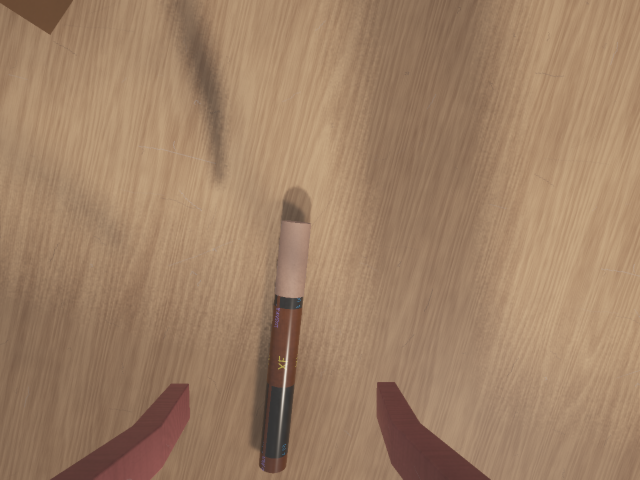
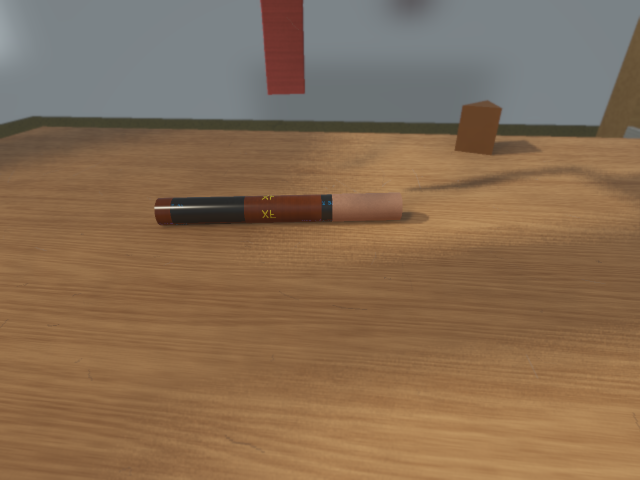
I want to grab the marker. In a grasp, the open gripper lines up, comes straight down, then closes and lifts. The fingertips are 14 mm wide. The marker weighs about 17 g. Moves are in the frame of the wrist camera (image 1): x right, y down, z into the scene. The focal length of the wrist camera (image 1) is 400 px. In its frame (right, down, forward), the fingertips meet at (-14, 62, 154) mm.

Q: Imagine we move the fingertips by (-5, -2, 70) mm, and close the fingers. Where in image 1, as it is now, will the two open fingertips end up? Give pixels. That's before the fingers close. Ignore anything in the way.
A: (221, 347) and (350, 347)

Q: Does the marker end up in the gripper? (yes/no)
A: yes
